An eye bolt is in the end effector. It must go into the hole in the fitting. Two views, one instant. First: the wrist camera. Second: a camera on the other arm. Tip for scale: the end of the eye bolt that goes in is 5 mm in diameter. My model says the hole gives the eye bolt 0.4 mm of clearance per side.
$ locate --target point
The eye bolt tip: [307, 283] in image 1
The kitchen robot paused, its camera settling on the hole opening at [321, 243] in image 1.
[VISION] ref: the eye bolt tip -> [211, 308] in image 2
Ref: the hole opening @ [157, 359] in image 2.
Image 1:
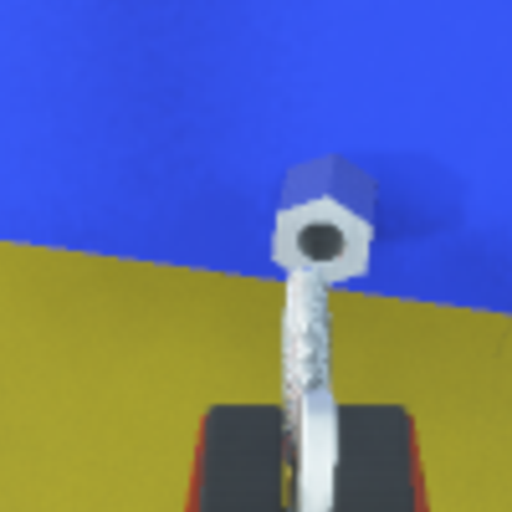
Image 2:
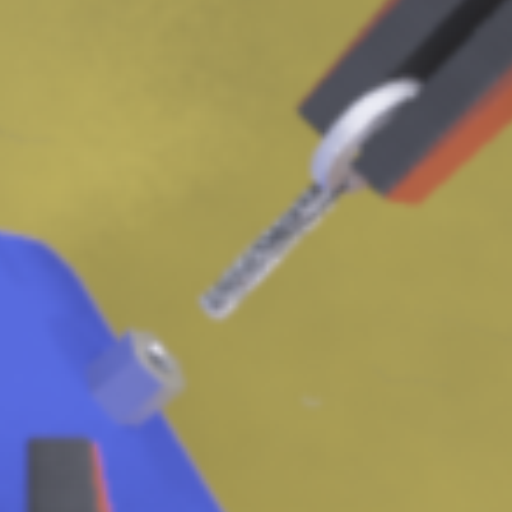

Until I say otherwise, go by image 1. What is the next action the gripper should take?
Swing the eye bolt's rear end 6° left, pivoting on its leading end. Move the eye bolt 0.8 mm right and 3.6 mm away from the camera. Then slide it straight in.
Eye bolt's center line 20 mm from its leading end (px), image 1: [307, 389]
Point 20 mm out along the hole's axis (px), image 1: [305, 337]
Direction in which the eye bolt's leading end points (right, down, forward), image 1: [0.00, -0.50, 0.87]
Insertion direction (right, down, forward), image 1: [0.10, -0.49, 0.86]
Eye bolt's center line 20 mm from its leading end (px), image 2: [294, 222]
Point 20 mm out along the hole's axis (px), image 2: [243, 286]
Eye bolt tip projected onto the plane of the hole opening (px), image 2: [148, 361]
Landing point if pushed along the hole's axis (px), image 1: [319, 217]
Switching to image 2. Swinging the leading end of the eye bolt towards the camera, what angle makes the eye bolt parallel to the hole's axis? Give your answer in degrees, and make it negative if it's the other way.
-2
